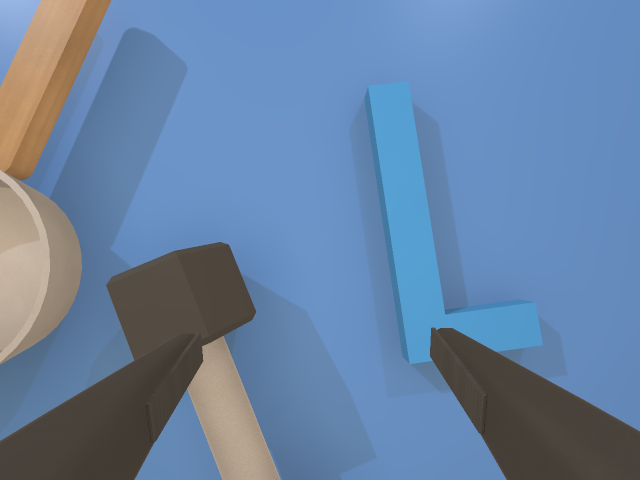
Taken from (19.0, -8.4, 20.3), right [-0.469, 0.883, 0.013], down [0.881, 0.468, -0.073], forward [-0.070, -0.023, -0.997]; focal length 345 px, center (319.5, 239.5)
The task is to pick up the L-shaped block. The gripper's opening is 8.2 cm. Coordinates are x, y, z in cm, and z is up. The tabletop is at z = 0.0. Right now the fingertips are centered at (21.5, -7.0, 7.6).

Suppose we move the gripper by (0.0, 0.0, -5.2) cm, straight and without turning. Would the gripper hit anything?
Yes

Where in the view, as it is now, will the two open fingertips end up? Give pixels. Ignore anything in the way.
(235, 322) and (396, 319)

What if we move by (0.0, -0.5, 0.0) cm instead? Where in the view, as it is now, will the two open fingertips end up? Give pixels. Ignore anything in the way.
(190, 340) and (418, 335)

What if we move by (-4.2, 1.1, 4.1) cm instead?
(269, 254) and (595, 248)

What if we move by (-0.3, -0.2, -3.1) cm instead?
(224, 323) and (407, 319)
